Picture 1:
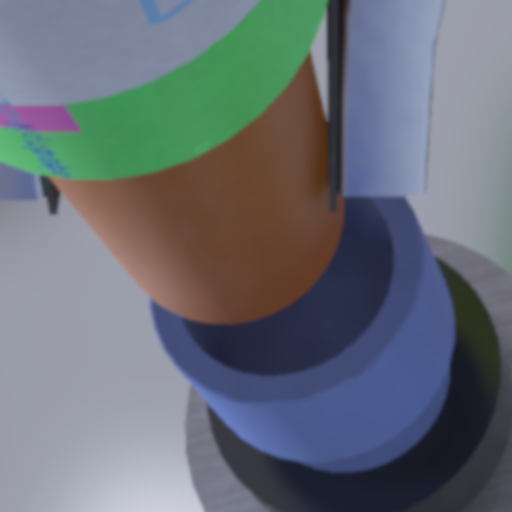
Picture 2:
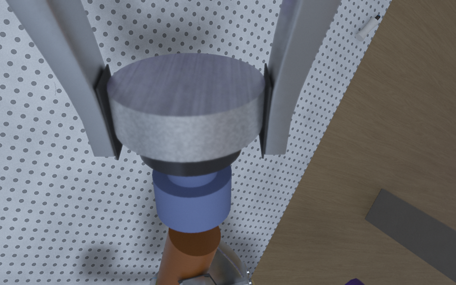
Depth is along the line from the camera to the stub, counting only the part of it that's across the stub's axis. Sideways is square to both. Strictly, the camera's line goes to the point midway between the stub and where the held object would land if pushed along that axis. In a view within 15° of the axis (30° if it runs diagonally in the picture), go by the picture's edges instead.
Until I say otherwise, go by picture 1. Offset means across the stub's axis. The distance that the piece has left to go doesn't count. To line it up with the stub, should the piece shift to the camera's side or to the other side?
the other side

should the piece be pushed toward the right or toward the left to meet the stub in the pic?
toward the left

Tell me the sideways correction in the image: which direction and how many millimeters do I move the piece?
Left, 3 mm

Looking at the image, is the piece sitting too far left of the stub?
No

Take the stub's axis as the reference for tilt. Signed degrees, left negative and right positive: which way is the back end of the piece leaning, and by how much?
+4°

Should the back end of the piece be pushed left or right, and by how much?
Left, 4°

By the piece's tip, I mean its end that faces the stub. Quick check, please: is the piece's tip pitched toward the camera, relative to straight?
No

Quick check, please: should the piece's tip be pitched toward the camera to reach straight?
Yes
